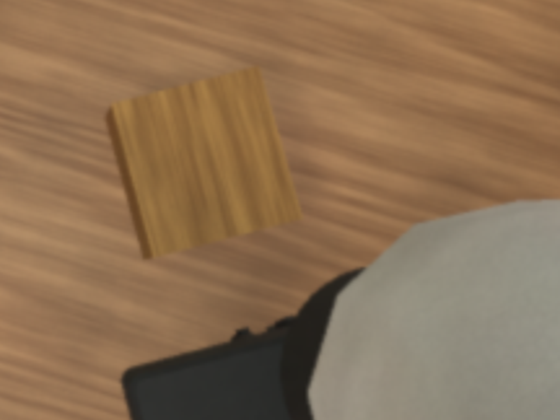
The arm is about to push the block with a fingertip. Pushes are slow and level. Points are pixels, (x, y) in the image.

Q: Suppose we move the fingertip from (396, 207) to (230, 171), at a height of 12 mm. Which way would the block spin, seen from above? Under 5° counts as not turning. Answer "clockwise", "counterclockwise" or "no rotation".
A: no rotation
